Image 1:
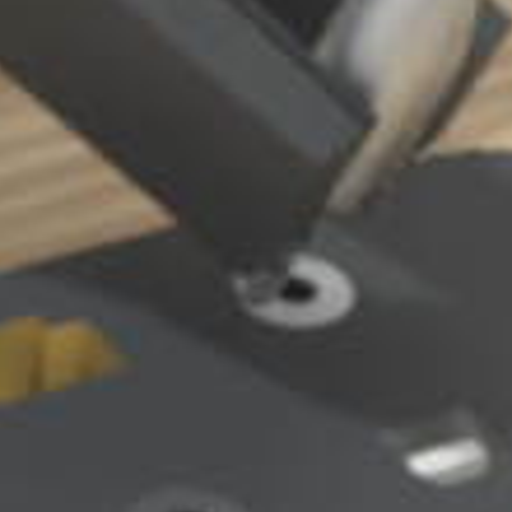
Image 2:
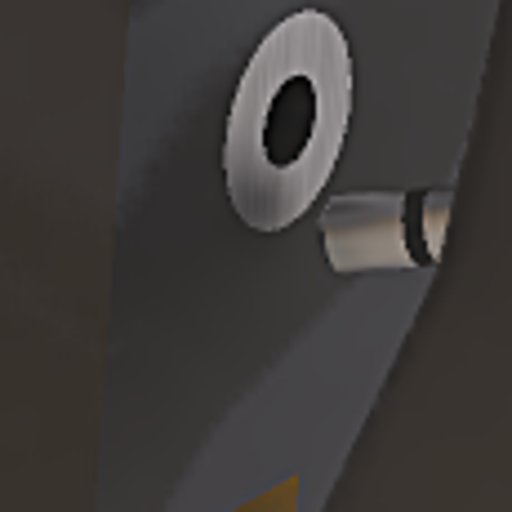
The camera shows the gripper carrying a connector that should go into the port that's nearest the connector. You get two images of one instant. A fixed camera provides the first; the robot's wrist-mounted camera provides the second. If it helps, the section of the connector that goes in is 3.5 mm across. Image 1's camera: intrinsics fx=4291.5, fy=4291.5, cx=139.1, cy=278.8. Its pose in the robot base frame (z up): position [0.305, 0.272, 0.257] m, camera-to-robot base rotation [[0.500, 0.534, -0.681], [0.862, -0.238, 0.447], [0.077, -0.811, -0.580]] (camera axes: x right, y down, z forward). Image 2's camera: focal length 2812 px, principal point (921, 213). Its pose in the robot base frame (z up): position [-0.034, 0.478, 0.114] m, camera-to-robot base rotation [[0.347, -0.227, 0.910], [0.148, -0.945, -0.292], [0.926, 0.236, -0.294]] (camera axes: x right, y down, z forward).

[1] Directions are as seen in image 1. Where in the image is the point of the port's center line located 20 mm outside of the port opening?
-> (317, 88)

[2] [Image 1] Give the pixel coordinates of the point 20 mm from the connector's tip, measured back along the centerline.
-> (356, 111)

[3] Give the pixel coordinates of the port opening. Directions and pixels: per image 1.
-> (293, 290)

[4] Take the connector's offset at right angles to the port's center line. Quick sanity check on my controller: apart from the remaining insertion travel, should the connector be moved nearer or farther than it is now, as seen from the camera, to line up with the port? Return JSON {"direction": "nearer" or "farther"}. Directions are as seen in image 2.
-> {"direction": "nearer"}

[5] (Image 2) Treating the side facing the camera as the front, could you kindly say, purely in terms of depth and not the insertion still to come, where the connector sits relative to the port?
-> Behind it

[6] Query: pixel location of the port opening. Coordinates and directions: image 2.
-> (289, 121)

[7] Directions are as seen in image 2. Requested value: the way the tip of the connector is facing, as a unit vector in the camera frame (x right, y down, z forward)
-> [-0.97, 0.09, 0.21]

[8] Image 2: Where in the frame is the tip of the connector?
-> (329, 235)

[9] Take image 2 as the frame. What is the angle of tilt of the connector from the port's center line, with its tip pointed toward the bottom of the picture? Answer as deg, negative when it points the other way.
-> 19

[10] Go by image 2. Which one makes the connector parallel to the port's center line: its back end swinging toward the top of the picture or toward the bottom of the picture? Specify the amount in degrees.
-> 19° down

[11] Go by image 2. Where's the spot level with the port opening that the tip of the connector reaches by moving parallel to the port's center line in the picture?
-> (296, 226)

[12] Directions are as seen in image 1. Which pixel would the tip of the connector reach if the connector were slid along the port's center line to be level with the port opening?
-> (248, 314)

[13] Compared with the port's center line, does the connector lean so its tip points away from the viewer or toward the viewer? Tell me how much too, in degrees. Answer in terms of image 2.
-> 4° toward

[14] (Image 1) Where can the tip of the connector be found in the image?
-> (250, 298)

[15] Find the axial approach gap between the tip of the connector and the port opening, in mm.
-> 1.7
